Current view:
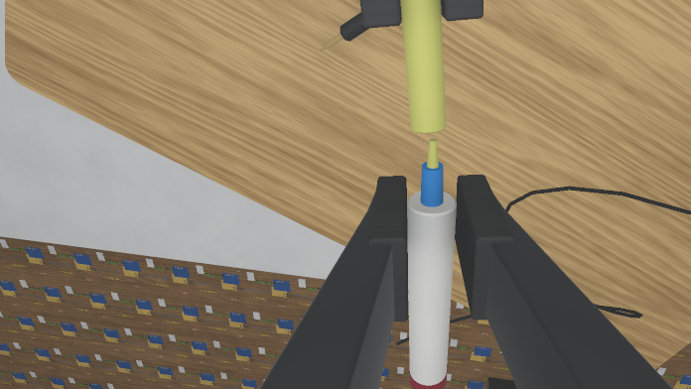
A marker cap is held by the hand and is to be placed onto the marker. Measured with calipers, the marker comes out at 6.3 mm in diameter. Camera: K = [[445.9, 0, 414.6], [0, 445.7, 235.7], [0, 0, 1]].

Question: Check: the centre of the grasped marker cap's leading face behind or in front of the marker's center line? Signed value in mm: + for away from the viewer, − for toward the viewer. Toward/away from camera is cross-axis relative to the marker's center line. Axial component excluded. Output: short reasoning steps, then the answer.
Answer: Leading end at (428, 128), marker at (433, 140)
Gap along the axis ≈ 3.2 mm
Pushed straight on, it lands at (428, 140)
Its miss has a component of 0.2 px toward the viewer
Scale that way ≈ 1.63 px/mm
Offset = 0.2 / 1.63 = 0.1 mm
Answer: -0.1
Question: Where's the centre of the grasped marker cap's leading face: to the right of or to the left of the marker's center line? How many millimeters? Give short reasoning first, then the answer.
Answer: Leading end at (428, 128), marker at (433, 140)
Gap along the axis ≈ 3.2 mm
Pushed straight on, it lands at (428, 140)
Its miss has a component of 4.7 px to the left
Scale that way ≈ 3.96 px/mm
Offset = 4.7 / 3.96 = 1.2 mm
Answer: Left, 1.2 mm
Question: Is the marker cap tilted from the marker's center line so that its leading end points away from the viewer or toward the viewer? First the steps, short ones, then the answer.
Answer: Leading end at (428, 128)
20 mm back along its center line: (423, 41)
If it were straight, that would be at (430, 42)
The difference has a component of 1.8 px away from the viewer
At about 1.05 px/mm, that's 1.8 / 1.05 = 1.7 mm
Its back end leans asin(1.7 / 20) = 5° that way, so its leading end points toward the viewer
Answer: Toward
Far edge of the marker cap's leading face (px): (429, 122)
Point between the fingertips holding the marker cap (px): (421, 18)
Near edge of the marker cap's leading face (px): (428, 133)
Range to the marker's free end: 11.5 cm
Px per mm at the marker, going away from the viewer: 1.6
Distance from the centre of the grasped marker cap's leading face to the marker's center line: 1.2 mm
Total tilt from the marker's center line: 7°
